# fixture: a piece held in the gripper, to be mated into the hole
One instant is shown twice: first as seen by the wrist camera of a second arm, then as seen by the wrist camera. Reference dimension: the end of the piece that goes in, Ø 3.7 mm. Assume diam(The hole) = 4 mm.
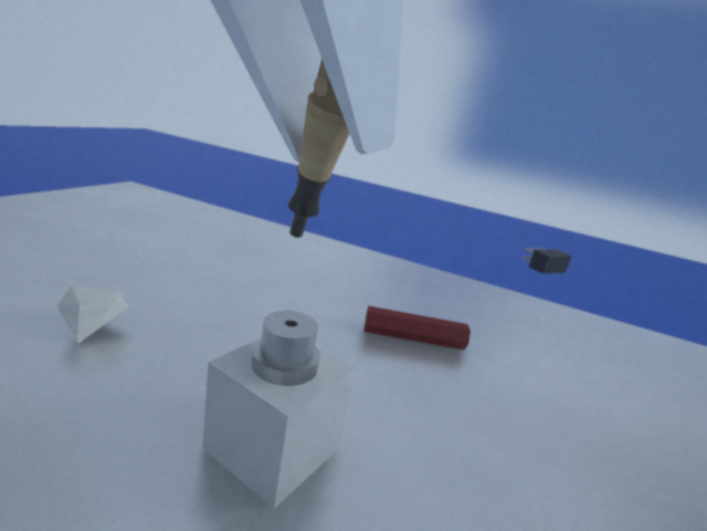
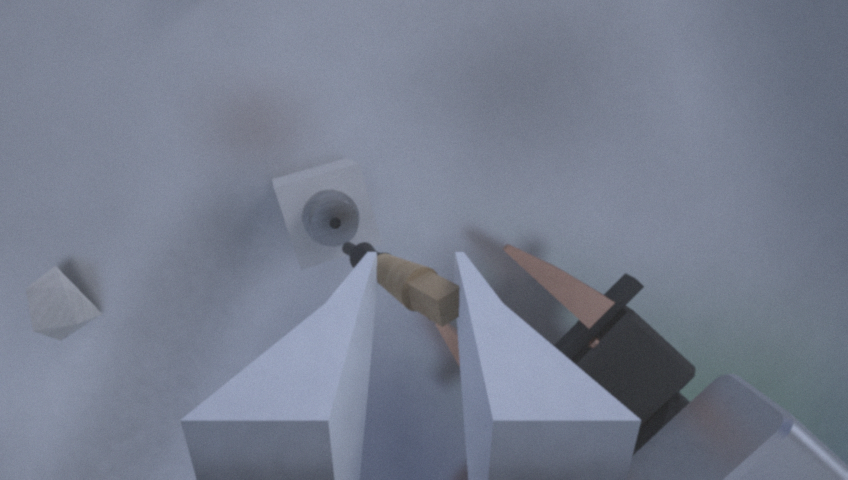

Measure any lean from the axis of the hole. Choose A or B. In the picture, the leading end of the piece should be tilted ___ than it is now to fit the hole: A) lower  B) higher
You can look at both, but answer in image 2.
A
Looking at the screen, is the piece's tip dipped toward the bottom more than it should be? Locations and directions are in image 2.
No
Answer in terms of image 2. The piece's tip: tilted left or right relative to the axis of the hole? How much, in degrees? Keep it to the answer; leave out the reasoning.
left, 20°
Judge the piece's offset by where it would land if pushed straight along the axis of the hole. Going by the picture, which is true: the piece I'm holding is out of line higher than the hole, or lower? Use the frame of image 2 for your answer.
lower
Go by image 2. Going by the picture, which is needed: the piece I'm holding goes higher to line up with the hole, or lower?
higher
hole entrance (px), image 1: [291, 323]
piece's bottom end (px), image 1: [296, 233]
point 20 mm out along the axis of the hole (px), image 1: [300, 259]
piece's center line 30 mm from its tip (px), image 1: [326, 129]
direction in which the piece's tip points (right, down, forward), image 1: [-0.31, 0.72, 0.62]
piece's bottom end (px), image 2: [347, 247]
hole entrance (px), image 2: [335, 223]
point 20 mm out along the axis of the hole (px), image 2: [343, 234]
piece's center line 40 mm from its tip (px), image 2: [431, 295]
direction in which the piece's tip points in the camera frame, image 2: [-0.59, -0.26, 0.76]
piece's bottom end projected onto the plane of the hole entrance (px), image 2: [334, 230]
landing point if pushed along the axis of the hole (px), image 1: [283, 324]
